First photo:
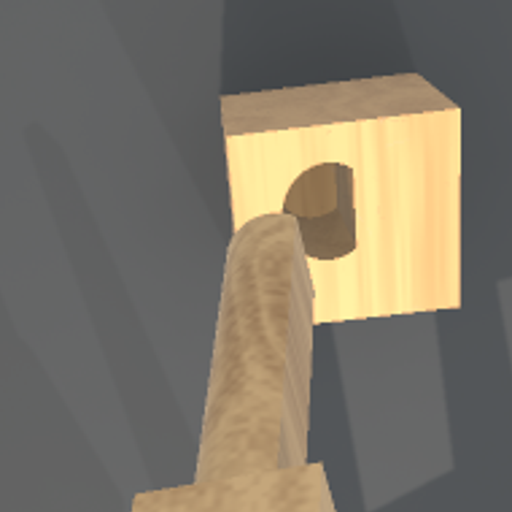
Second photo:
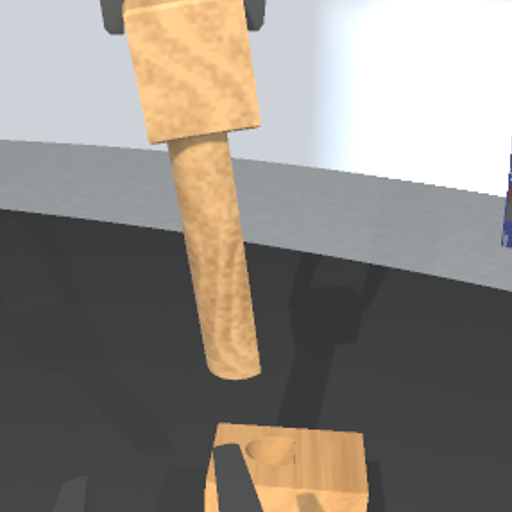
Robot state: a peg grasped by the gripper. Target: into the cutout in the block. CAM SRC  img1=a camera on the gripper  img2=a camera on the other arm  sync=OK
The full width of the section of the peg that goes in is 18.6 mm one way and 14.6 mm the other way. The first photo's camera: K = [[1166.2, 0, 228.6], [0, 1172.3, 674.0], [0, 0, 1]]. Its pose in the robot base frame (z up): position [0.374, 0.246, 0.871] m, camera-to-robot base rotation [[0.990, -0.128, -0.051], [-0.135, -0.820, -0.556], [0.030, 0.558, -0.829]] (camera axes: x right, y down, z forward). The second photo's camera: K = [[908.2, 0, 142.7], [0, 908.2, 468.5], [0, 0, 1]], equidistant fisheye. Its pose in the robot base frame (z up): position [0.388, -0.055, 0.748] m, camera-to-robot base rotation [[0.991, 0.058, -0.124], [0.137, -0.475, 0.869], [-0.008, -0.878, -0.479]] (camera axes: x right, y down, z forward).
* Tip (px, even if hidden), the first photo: (277, 258)
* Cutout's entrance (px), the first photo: (328, 212)
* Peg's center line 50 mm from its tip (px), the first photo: (262, 431)
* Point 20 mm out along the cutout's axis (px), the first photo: (339, 236)
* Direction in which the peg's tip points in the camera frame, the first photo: [0.08, -0.77, 0.64]
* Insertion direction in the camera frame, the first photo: [-0.03, -0.56, 0.83]
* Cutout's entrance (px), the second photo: (276, 450)
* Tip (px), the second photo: (239, 361)
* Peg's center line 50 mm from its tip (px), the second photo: (215, 207)
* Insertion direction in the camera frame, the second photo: [0.01, 0.88, 0.48]
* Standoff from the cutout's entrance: 28.0 mm
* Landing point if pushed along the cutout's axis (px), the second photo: (236, 448)
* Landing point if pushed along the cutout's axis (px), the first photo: (268, 222)
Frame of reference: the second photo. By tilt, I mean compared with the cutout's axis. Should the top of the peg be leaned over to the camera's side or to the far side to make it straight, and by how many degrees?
To the far side, 15 degrees.
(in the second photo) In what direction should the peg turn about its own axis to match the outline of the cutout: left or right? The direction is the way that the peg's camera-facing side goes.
Left
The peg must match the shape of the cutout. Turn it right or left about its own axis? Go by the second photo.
Left
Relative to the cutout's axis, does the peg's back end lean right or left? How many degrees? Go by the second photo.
Left, 8°
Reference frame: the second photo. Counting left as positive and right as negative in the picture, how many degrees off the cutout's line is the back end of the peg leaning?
8°
